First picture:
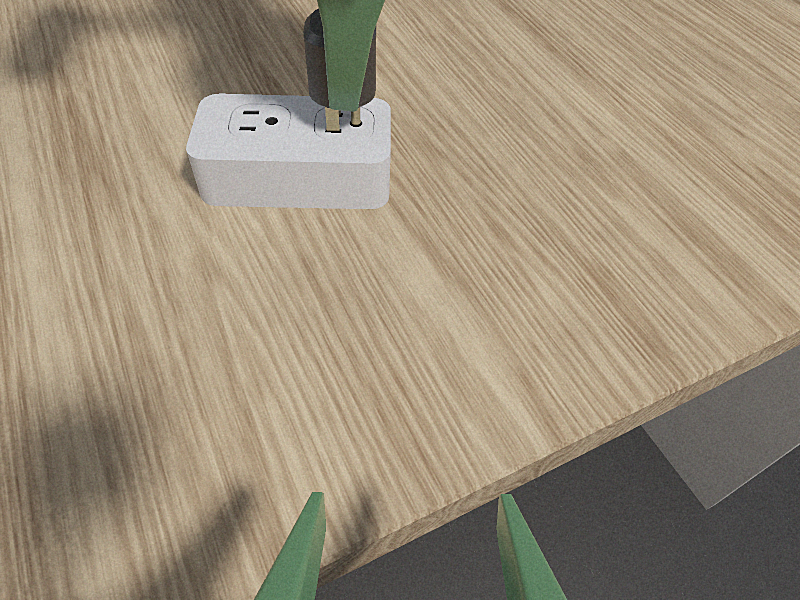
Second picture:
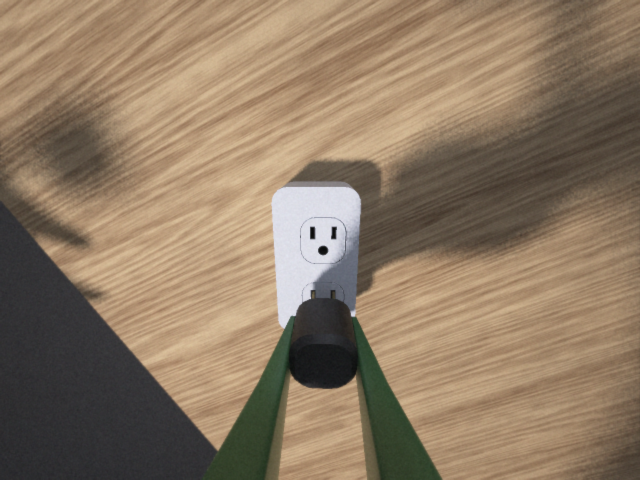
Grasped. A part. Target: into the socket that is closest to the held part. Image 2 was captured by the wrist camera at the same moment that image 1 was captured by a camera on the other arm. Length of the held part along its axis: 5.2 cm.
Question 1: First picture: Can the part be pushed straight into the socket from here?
Yes. It's lined up and straight, so slide it straight in.
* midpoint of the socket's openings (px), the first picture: [344, 122]
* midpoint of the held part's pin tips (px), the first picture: [344, 122]
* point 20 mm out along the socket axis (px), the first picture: [342, 88]
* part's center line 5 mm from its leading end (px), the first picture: [343, 113]
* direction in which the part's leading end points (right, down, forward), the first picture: [-0.04, 0.59, 0.80]
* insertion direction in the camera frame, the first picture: [-0.04, 0.59, 0.80]
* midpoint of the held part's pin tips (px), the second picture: [323, 302]
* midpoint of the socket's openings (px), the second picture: [323, 302]
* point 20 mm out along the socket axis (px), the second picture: [322, 321]
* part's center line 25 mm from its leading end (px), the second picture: [323, 327]
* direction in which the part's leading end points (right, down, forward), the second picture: [0.02, -0.31, 0.95]
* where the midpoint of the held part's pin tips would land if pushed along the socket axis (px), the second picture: [323, 302]
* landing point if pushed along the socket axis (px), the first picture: [344, 122]
